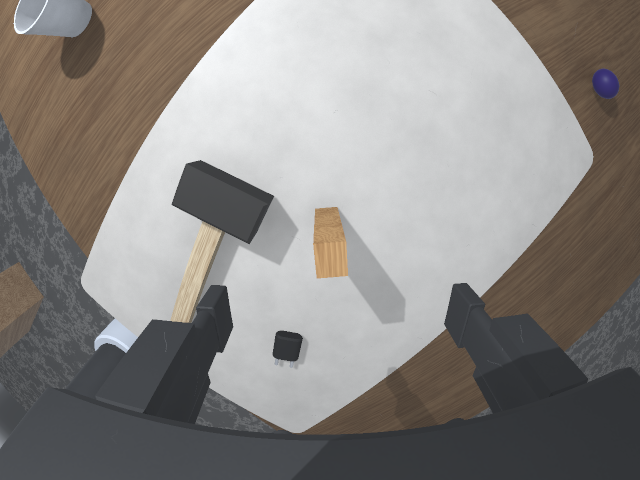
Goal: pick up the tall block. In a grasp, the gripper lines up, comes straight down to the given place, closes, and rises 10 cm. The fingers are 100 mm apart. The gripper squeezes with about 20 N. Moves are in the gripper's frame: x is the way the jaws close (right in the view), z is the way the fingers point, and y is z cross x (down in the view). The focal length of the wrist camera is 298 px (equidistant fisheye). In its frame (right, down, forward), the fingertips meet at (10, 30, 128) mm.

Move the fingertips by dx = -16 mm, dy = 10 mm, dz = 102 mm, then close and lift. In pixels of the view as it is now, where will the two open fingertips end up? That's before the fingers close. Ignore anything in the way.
(247, 247) and (376, 247)

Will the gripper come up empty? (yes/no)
no
